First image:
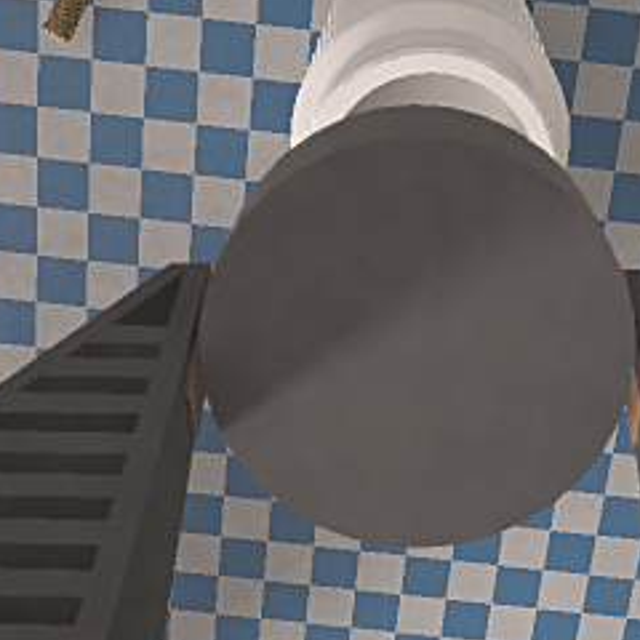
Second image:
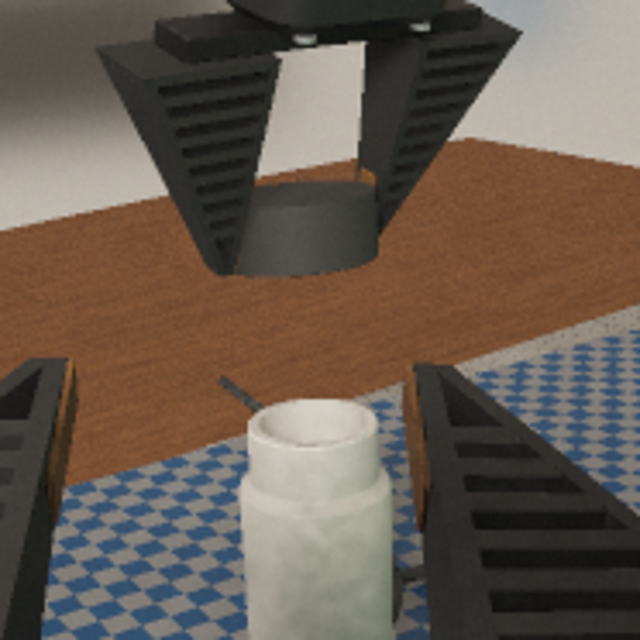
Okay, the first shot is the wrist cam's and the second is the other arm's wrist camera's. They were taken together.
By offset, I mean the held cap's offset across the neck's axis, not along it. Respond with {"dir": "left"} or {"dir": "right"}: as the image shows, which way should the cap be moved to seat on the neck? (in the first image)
{"dir": "right"}
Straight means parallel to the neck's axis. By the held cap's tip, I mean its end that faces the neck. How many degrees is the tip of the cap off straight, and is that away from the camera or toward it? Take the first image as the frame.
4°, away from the camera
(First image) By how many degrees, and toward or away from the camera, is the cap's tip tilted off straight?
4 degrees, away from the camera.
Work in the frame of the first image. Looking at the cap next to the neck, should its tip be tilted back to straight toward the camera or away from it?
Its tip should be tilted back toward the camera.
